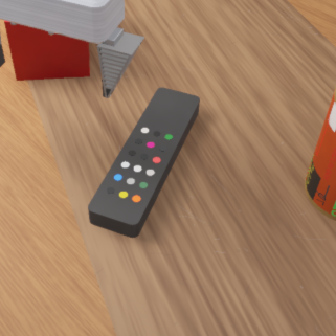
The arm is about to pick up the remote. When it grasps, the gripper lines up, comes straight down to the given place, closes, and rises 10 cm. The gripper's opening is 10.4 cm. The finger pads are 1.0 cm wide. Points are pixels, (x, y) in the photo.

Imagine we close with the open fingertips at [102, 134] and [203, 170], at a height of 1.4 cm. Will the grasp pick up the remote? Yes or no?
Yes
